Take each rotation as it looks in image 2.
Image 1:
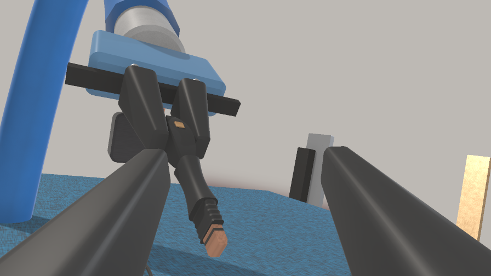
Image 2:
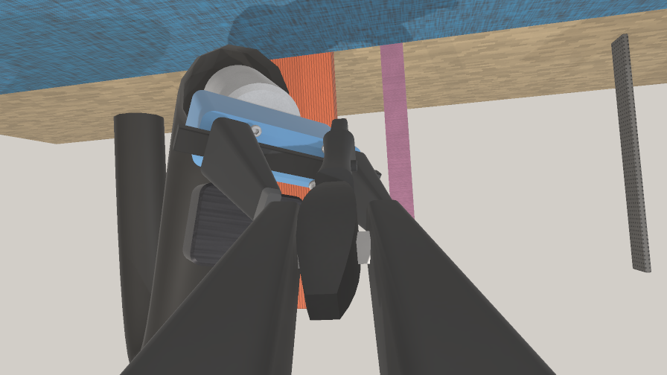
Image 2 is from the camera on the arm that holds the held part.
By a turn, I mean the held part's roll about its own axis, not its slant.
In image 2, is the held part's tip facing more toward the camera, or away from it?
away

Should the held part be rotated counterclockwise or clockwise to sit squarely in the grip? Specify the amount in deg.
5 degrees clockwise
